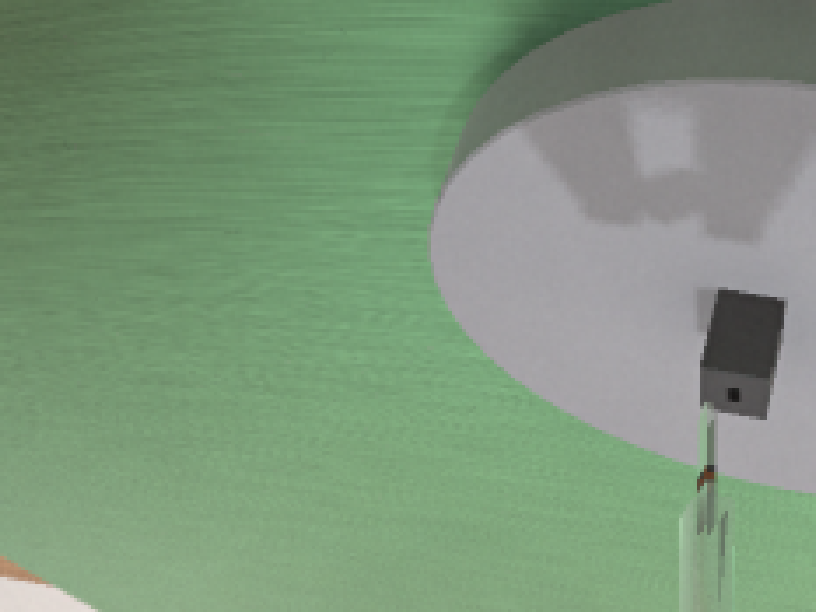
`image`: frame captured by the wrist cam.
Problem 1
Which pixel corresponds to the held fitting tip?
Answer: (706, 405)
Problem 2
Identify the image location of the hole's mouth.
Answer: (733, 395)
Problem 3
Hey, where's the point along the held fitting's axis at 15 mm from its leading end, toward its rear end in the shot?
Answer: (706, 508)
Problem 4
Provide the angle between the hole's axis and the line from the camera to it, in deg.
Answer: 63.8
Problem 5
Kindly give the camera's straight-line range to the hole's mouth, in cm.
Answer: 21.0 cm
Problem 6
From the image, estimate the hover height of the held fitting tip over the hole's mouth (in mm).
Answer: 21.1
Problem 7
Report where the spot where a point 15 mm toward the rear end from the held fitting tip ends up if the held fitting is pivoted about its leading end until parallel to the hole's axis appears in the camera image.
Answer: (683, 507)
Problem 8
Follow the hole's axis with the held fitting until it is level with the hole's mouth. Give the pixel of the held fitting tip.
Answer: (736, 275)
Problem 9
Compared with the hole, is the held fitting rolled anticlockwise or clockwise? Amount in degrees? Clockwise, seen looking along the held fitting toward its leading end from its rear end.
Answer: Unclear from this view: probably between 53.0 deg clockwise and 8.0 deg clockwise. I'd look again from closer, or from another side.
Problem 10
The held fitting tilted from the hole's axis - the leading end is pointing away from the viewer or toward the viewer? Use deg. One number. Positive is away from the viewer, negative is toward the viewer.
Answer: 1.3
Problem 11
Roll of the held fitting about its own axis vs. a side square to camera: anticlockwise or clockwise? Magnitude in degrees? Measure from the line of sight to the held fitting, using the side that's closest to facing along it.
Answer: Unclear from this view: somewhere between 36.0 deg clockwise and 9.0 deg anticlockwise. A closer look or another angle would help.
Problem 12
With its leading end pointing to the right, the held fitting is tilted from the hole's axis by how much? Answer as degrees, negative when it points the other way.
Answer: -11.4
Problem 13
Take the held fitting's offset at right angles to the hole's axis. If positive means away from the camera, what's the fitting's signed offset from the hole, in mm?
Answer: -38.2 mm
